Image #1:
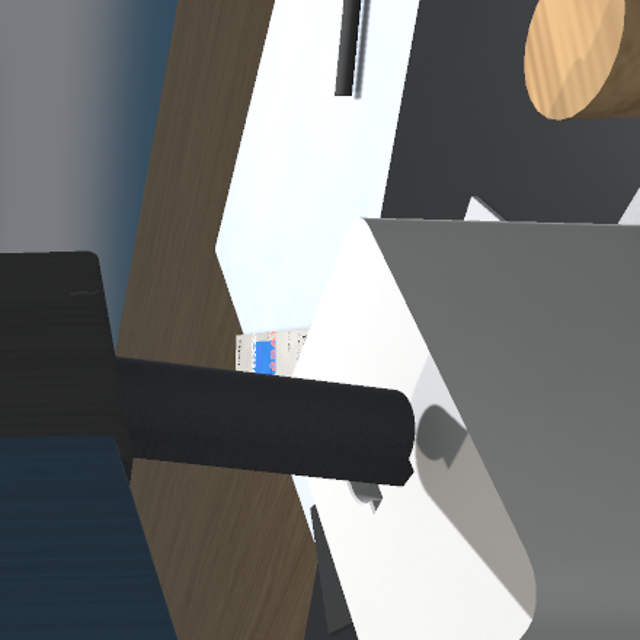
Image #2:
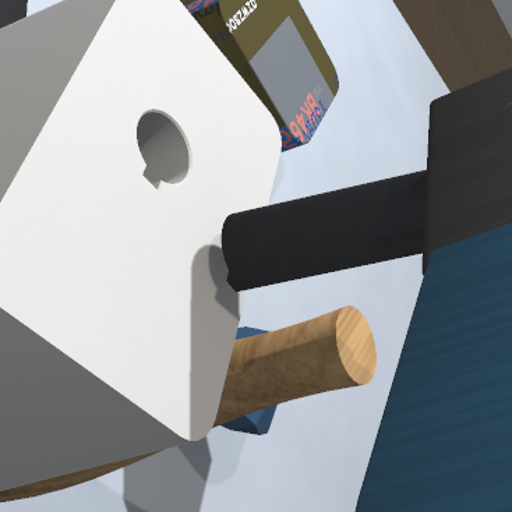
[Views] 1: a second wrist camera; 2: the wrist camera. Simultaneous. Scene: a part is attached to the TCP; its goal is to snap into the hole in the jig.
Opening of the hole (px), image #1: (361, 462)
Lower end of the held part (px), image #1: (389, 433)
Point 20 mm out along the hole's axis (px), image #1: (213, 460)
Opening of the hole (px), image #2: (165, 147)
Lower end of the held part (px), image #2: (240, 248)
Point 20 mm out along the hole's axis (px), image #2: (286, 101)
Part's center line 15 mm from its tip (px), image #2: (336, 227)
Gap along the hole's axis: 4.0 mm
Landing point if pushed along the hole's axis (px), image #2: (217, 256)
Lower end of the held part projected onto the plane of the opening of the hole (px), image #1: (423, 434)
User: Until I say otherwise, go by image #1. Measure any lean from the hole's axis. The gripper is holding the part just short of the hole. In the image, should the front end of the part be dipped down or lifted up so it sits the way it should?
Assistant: up
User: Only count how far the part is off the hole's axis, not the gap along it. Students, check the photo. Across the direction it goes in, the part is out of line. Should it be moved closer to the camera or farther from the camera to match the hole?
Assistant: Farther
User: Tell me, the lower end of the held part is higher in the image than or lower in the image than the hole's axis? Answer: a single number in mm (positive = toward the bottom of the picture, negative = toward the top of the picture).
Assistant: -3.6
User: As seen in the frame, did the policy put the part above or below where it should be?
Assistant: Above
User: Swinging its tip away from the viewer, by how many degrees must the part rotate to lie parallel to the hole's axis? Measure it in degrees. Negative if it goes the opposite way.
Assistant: -5
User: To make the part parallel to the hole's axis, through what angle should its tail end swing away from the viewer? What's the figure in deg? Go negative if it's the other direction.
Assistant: 5
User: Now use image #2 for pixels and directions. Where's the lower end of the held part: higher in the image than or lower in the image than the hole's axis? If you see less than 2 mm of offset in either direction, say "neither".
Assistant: Lower
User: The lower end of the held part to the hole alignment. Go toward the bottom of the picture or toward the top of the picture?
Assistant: Up
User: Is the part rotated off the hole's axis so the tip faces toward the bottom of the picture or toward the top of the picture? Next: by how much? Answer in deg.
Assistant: 6° up
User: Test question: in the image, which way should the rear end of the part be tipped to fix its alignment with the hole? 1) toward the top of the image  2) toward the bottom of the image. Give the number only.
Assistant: 1
